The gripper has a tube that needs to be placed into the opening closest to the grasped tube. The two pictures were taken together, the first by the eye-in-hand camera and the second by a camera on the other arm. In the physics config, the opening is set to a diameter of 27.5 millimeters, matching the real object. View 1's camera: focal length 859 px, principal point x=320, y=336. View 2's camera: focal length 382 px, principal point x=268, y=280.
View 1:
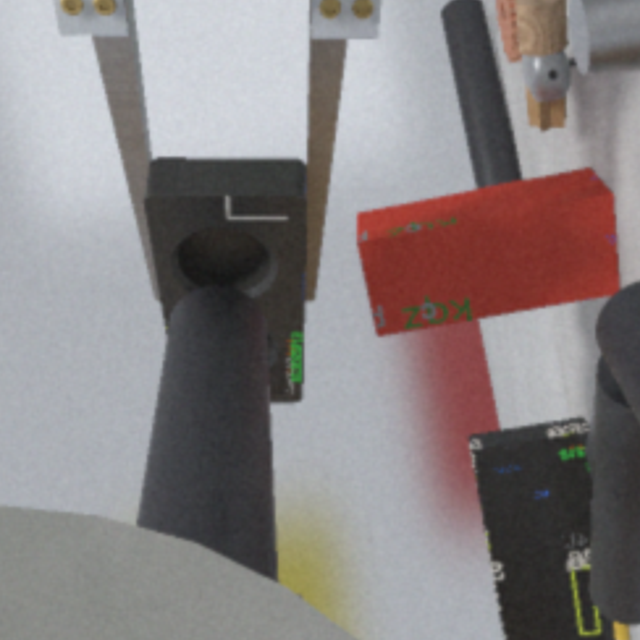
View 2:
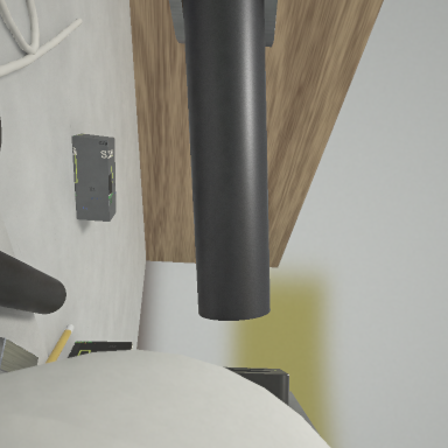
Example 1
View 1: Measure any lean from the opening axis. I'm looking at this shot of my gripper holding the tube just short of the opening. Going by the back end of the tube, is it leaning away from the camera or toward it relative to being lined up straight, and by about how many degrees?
Toward the camera, 22°
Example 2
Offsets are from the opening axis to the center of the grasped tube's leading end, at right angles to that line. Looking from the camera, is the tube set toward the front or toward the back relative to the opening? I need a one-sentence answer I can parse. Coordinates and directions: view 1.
It is set toward the back.
